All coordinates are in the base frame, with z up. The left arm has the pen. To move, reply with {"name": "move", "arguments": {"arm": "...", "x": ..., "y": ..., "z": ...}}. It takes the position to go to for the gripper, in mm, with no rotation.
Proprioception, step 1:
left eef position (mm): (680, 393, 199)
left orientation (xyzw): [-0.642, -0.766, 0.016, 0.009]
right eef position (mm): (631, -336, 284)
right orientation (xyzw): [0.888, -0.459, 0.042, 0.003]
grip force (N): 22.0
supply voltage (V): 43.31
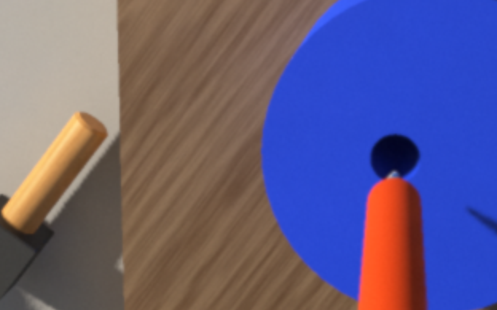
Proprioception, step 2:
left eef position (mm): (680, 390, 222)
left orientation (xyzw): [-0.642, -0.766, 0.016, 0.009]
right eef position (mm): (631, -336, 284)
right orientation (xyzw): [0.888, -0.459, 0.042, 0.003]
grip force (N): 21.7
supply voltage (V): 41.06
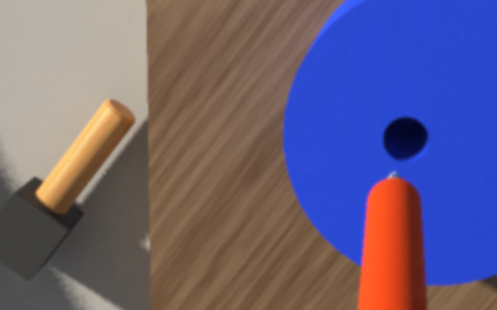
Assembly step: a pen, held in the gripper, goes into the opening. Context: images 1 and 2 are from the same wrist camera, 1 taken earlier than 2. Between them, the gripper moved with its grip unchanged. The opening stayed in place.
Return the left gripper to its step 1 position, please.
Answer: {"name": "move", "arguments": {"arm": "left", "x": 680, "y": 393, "z": 199}}
